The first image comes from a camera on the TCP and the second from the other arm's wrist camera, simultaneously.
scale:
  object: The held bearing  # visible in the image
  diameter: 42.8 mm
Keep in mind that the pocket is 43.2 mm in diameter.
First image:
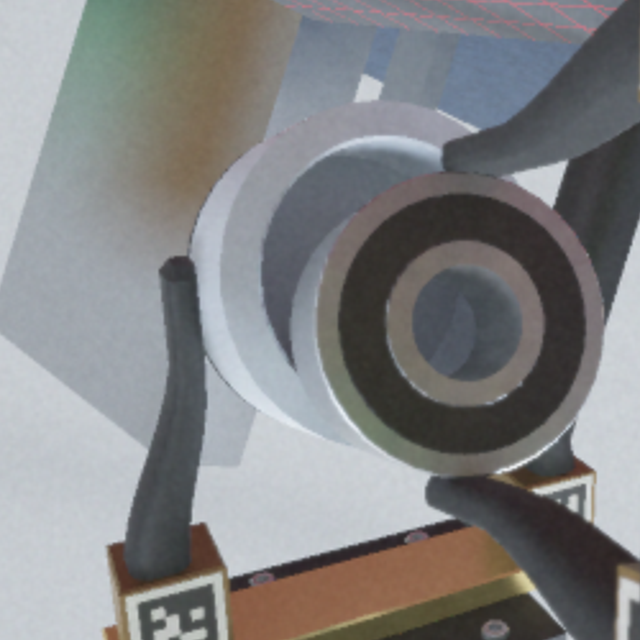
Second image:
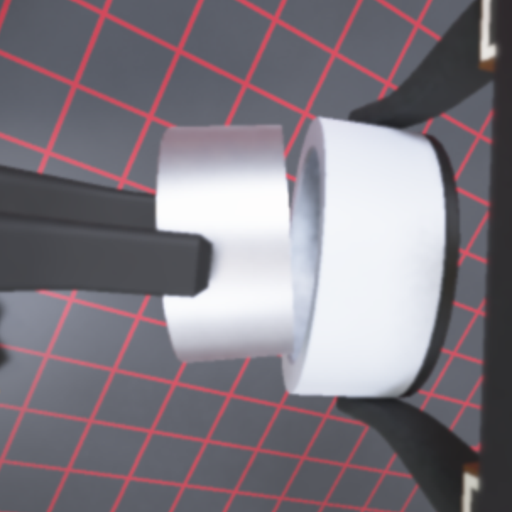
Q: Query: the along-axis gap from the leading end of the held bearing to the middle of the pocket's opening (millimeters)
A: 3.9
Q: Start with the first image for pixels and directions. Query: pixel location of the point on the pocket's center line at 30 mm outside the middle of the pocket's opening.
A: (489,270)
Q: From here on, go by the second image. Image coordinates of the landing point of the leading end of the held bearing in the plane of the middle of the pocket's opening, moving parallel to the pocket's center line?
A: (307,242)
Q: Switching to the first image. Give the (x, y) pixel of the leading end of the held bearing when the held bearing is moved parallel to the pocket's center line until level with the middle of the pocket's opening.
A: (417,328)
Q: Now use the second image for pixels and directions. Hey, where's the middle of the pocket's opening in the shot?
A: (300,254)
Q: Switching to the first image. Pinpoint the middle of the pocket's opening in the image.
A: (396,275)
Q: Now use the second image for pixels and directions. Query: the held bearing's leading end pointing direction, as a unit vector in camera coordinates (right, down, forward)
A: [0.98, -0.05, 0.17]
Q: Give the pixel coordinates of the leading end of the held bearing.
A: (287,239)
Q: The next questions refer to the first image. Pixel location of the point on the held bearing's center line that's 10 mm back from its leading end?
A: (446,326)
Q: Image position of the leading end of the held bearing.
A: (427,329)
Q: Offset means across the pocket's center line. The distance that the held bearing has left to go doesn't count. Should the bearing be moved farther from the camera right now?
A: No
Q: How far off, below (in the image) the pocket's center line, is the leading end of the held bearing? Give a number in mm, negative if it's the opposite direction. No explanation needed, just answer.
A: 8.5
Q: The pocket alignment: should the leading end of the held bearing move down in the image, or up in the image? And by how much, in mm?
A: 8.5 mm up
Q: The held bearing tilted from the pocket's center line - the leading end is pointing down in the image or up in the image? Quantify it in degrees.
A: 4.1° down
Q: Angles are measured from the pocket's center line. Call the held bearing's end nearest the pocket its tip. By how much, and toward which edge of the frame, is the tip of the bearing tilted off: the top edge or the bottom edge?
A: 4.1° toward the bottom edge
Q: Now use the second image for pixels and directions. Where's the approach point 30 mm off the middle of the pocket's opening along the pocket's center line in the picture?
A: (144,239)
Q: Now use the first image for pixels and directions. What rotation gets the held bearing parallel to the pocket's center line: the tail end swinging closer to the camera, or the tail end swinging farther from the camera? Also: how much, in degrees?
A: 9.1° farther
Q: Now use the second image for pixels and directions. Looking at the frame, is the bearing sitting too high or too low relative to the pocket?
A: Too high
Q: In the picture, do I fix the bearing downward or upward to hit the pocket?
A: Fix it downward in the picture.
